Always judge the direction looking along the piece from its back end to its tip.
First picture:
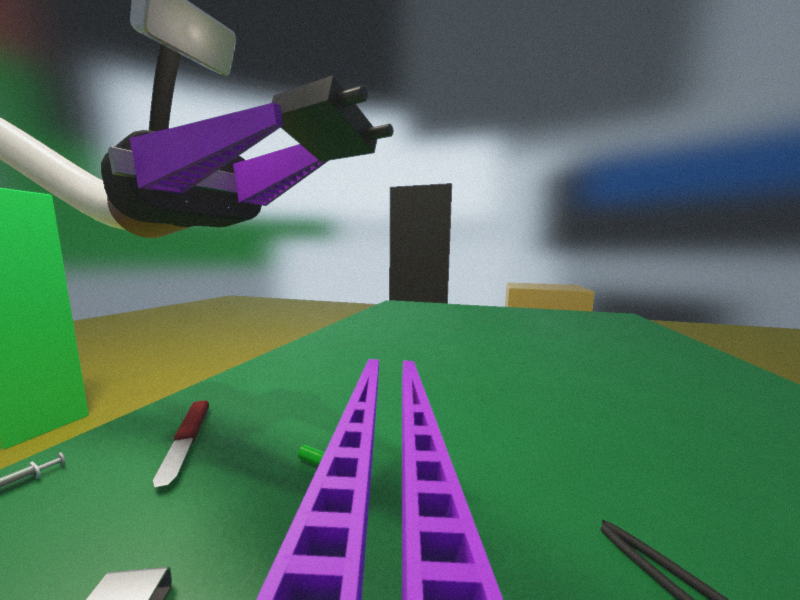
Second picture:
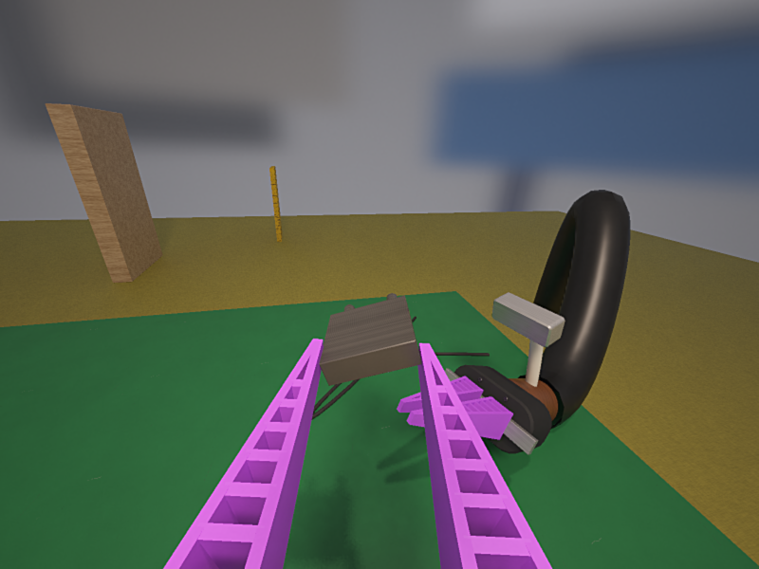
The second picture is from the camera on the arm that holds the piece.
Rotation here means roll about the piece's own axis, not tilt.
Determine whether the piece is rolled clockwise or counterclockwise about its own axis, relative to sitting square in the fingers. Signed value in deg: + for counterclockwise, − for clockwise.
+18
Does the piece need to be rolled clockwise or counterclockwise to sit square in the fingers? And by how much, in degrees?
Clockwise, 18°
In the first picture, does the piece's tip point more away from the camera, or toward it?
Toward
